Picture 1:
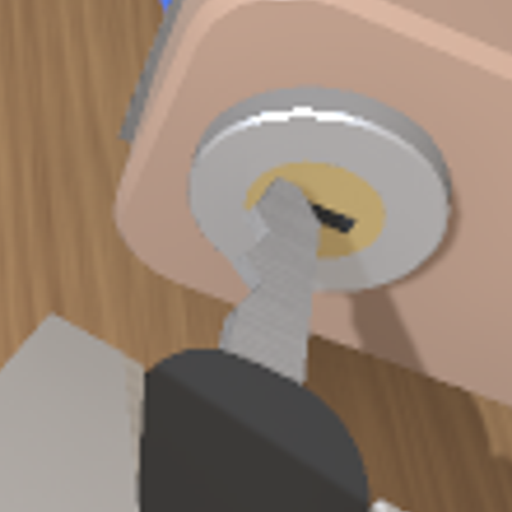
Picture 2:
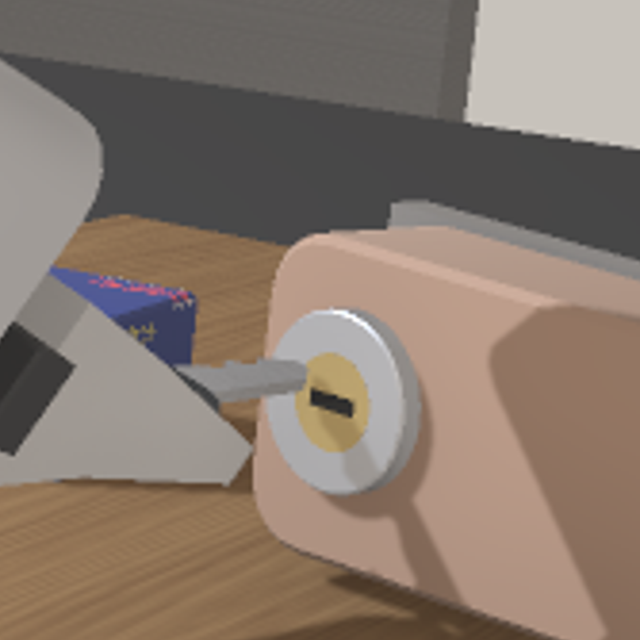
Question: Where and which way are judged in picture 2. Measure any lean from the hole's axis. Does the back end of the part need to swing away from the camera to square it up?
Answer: Yes

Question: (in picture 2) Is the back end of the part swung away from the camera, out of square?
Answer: No

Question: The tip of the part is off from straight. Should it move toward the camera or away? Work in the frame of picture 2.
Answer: toward

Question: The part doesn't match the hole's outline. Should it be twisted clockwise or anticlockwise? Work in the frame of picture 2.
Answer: anticlockwise

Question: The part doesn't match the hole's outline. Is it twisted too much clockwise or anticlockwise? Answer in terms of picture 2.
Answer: clockwise

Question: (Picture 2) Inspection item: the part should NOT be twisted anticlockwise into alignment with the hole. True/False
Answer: False

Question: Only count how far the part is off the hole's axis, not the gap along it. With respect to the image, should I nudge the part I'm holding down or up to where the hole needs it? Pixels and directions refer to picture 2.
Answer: down

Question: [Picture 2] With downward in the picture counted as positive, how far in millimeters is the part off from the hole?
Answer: -4.9 mm

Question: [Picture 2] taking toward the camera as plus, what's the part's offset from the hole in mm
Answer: -3.1 mm
